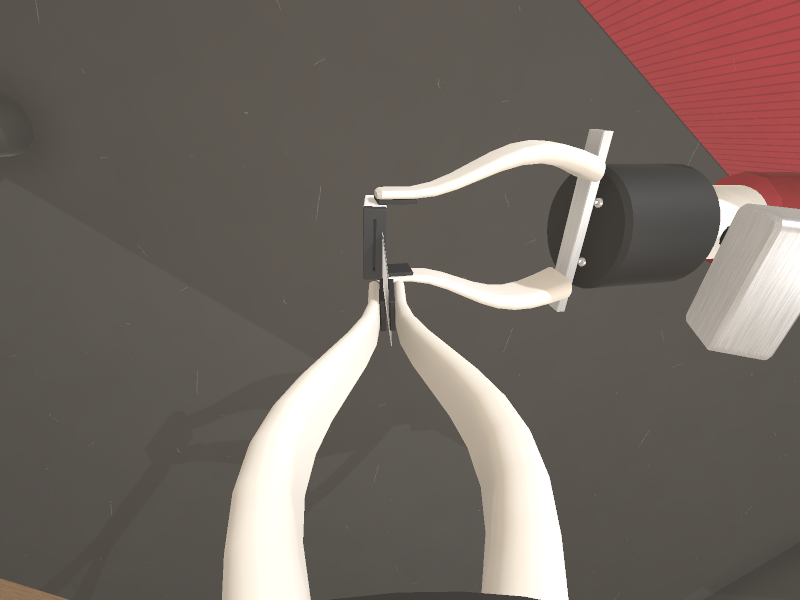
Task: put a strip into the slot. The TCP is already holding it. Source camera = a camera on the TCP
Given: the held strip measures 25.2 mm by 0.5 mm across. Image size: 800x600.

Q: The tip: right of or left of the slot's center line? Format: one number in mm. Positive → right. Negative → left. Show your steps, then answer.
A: Tip at (385, 257), slot at (374, 246)
Gap along the axis ≈ 0.2 mm
Pushed straight in, it lands at (385, 257)
Its miss has a component of 11.3 px right
Scale that way ≈ 2.08 px/mm
Offset = 11.3 / 2.08 = 5.4 mm
Answer: +5.4
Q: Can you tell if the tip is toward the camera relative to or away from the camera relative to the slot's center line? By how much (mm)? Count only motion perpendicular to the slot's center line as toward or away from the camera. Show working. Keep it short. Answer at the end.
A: Tip at (385, 257), slot at (374, 246)
Gap along the axis ≈ 0.2 mm
Pushed straight in, it lands at (385, 257)
Its miss has a component of 11.2 px away from the camera
Scale that way ≈ 1.95 px/mm
Offset = 11.2 / 1.95 = 5.7 mm
Answer: Away, 5.7 mm
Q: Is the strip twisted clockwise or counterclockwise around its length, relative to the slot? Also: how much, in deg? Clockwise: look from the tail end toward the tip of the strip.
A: Counterclockwise, 8 degrees
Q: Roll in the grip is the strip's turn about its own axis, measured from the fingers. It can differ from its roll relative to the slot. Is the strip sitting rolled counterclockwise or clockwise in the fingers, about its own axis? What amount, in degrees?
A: Counterclockwise, 5 degrees
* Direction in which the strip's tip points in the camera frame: [-0.05, -0.47, 0.88]
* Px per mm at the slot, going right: 2.1
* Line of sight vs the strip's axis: 22 degrees
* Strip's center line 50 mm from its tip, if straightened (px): (387, 308)
